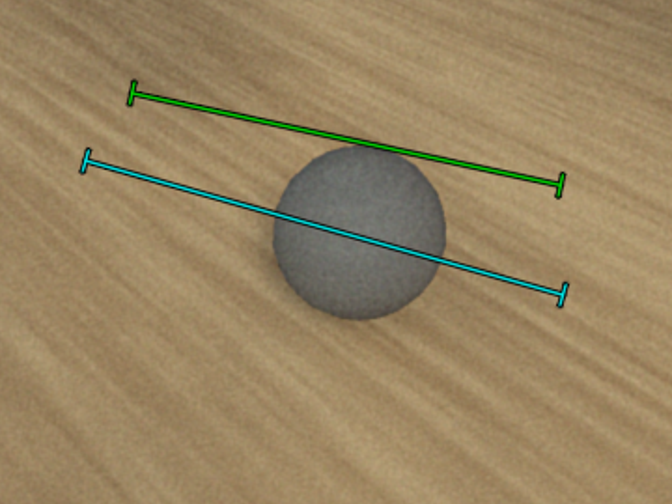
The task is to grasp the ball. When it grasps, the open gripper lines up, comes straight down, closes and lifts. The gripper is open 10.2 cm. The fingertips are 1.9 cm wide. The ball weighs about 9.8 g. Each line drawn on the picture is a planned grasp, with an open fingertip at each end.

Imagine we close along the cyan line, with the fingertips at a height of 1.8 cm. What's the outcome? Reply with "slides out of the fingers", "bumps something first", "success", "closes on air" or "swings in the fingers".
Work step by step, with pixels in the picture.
Open fingertips: (85, 160) and (562, 294)
Way in: clear.
The fingers overlap it by 1.3 cm from their tips.
Width at the pads: 3.0 cm
Once gripped, the pads press on it about 10° from head-on.
Weight: about 9.8 g
Center of mass: (360, 232), 0.4 cm horizontally from the middle of where it's gripped
The pads can hold that.
Answer: success
